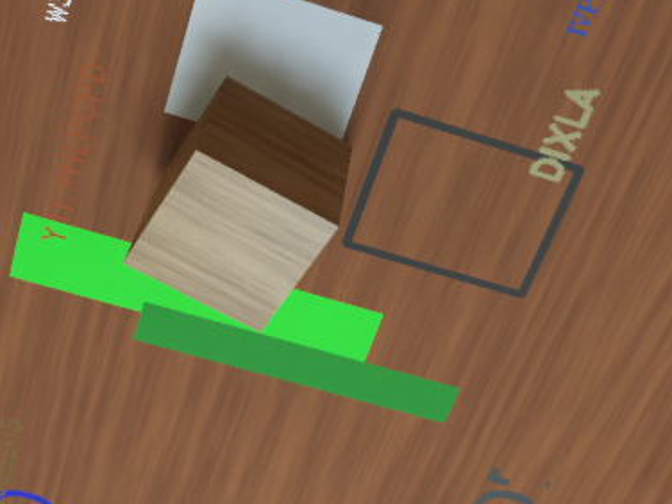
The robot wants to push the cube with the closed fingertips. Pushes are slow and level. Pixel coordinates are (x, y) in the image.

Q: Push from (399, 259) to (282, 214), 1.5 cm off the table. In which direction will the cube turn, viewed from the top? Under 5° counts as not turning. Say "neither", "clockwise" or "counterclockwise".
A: neither

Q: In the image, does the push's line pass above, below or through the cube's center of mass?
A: Through it

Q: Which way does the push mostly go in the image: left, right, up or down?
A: left
